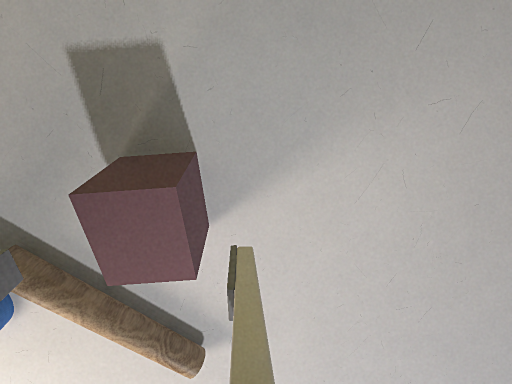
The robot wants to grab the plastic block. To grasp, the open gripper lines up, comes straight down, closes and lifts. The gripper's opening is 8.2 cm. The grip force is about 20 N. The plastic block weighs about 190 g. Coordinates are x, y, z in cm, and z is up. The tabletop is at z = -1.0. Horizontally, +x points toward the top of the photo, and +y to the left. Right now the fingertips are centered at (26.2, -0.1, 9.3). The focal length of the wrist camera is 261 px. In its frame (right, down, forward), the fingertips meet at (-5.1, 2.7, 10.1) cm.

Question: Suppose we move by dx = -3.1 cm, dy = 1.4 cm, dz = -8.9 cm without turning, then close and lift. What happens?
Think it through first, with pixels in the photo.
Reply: Open fingertips: (110, 214) and (221, 212)
Their height above the table: 1.3 cm
Way in: clear.
The fingers overlap it by 4.7 cm from their tips.
Width at the pads: 5.6 cm
Once gripped, the pads press on it head-on.
Weight: about 190 g
Center of mass: (155, 213), 1.0 cm horizontally from the middle of where it's gripped
The pads can hold that.
Answer: It's held firmly, and lifts cleanly.
